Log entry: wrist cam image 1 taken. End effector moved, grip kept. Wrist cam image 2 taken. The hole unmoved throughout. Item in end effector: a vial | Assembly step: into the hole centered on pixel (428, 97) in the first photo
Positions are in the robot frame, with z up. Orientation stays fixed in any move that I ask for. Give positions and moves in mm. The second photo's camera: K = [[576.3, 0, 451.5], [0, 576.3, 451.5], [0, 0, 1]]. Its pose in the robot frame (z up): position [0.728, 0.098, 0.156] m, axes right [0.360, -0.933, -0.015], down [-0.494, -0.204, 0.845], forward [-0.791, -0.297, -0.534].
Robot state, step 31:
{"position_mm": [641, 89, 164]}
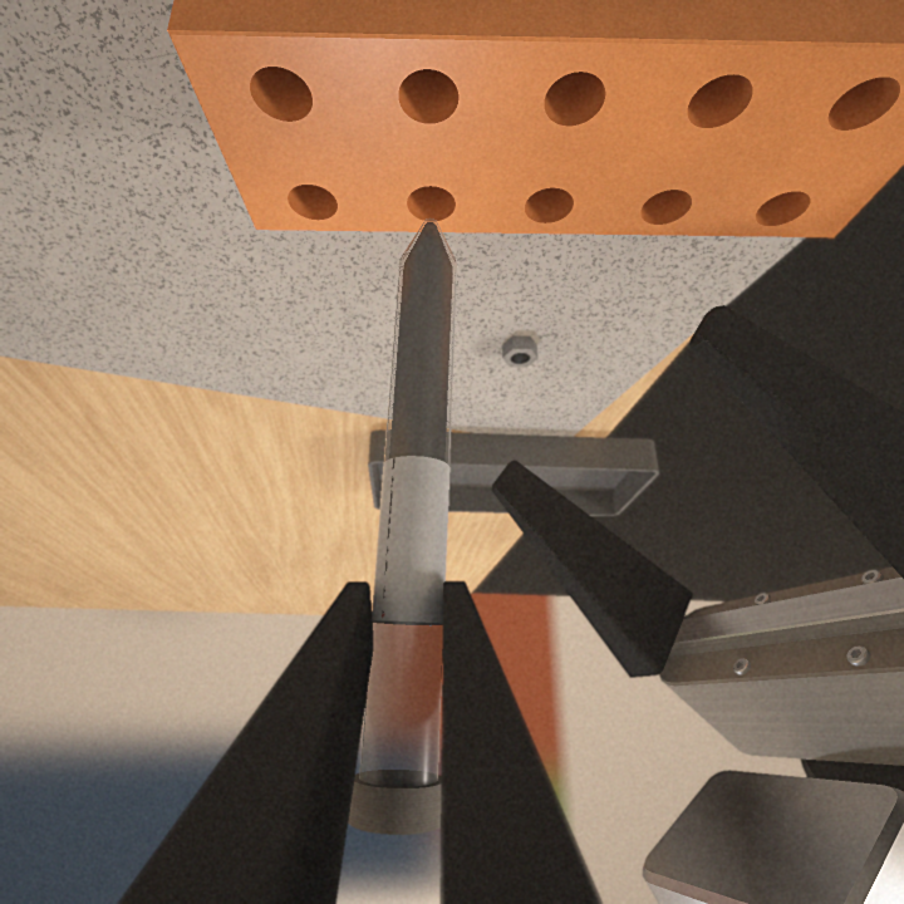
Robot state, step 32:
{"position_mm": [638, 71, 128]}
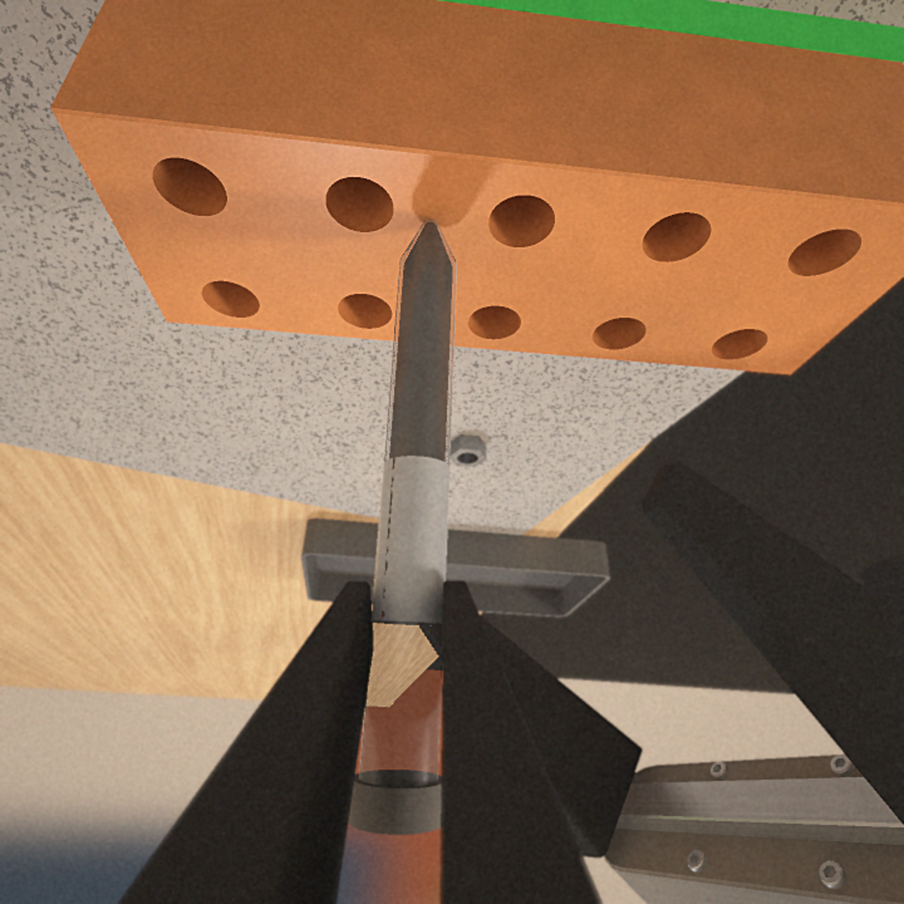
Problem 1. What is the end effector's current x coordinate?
638 mm
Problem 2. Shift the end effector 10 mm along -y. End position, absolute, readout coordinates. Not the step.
[638, 61, 128]
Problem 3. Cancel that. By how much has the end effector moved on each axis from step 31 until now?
[-3, -18, -36]
